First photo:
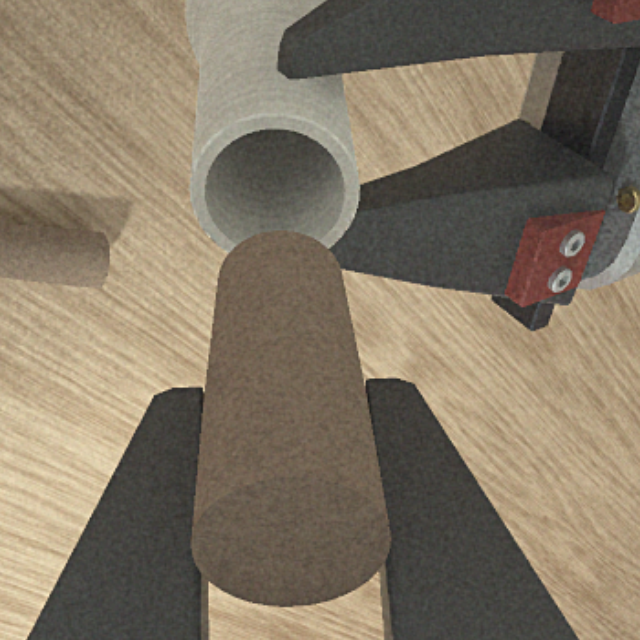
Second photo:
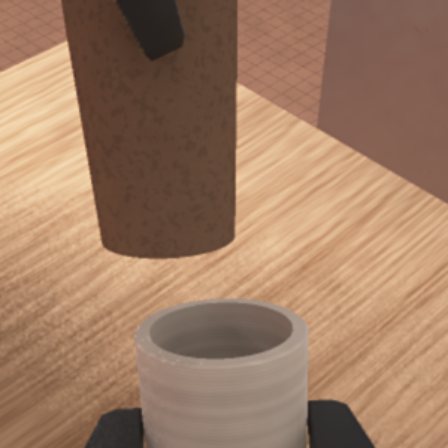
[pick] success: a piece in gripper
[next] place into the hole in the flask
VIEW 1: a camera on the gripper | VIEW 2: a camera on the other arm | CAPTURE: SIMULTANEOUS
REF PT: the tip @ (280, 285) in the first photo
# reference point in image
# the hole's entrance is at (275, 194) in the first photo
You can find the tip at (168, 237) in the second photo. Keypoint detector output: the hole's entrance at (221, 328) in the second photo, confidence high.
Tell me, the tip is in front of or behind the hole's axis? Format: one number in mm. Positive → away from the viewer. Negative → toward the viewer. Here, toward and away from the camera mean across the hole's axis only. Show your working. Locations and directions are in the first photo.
The first photo: tip at (280, 285), hole at (275, 194)
The second photo: tip at (168, 237), hole at (221, 328)
Let g be the gap along the axis, d the offset away from the first photo's camera, and s the offset to the right in the first photo
s ≈ 0.2 mm
In the first photo it looks 11.6 mm out along the axis: 0.49 g + 0.87 d = 11.6
In the second photo it looks 11.5 mm out along the axis: 0.92 g - 0.05 d - 0.38 s = 11.5
Solving: g = 12.9 mm, d = 6.1 mm
=> 6.1
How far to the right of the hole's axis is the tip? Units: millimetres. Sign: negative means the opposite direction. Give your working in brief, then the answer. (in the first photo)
Tip at (280, 285), hole at (275, 194)
Gap along the axis ≈ 12.8 mm
Pushed straight in, it lands at (278, 233)
Its miss has a component of 1.5 px to the right
Scale that way ≈ 7.13 px/mm
Offset = 1.5 / 7.13 = 0.2 mm
=> 0.2
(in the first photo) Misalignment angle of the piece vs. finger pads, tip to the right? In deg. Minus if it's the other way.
0
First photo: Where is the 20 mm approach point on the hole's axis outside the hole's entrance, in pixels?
(278, 277)
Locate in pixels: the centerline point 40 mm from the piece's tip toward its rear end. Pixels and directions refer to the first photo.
(290, 507)
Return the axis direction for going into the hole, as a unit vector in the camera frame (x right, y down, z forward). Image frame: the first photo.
[-0.06, -0.69, 0.72]
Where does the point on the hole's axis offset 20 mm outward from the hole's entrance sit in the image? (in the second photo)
(214, 175)
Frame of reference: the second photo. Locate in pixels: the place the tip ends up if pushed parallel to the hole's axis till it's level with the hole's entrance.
(176, 333)
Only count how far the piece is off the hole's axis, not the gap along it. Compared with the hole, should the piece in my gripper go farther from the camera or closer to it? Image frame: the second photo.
It should go farther from the camera.
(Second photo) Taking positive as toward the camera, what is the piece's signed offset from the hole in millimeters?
+0.8 mm
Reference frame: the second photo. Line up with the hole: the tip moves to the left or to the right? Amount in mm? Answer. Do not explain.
Right, 6.1 mm
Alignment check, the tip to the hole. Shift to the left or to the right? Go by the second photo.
Right
